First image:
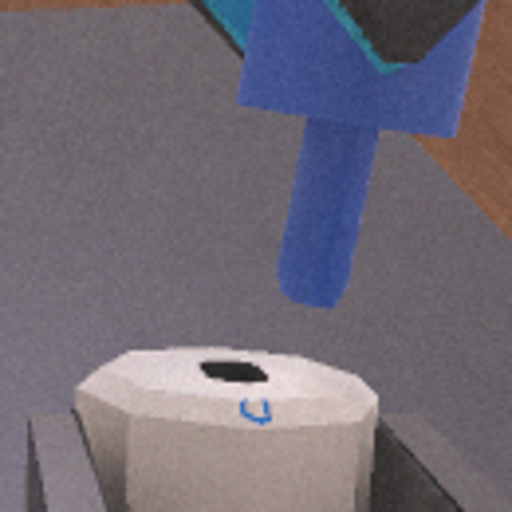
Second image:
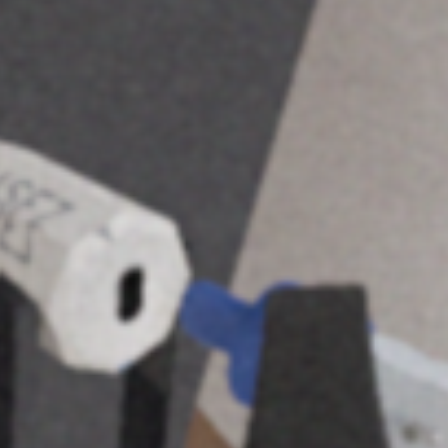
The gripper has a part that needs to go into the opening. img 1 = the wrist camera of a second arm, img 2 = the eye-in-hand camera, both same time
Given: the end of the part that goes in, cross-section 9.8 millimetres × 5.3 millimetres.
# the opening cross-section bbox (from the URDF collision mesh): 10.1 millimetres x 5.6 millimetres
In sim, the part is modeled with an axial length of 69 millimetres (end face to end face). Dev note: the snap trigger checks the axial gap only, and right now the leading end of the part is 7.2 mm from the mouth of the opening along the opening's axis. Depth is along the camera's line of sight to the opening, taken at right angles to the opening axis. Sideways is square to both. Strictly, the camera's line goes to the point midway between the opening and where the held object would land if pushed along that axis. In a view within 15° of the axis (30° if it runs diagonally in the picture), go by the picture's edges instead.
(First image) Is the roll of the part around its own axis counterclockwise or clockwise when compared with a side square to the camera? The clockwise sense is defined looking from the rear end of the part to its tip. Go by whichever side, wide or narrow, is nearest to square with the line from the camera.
Counterclockwise
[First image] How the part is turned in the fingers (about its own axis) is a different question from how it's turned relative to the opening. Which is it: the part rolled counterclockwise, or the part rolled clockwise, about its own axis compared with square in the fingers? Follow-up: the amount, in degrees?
Clockwise, 11°
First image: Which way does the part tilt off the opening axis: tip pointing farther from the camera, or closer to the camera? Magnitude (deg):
0°
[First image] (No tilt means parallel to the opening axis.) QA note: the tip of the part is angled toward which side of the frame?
Left
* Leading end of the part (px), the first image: (307, 299)
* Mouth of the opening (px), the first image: (233, 371)
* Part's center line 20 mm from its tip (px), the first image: (350, 84)
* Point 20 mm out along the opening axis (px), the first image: (247, 159)
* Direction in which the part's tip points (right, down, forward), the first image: [-0.15, 0.96, 0.22]
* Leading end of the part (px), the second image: (189, 304)
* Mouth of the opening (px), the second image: (130, 295)
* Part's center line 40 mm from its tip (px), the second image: (395, 405)
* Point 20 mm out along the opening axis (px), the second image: (212, 343)
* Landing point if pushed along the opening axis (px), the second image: (161, 288)
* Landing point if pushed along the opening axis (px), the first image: (301, 374)
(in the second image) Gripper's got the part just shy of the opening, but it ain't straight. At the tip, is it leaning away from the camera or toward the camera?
Toward
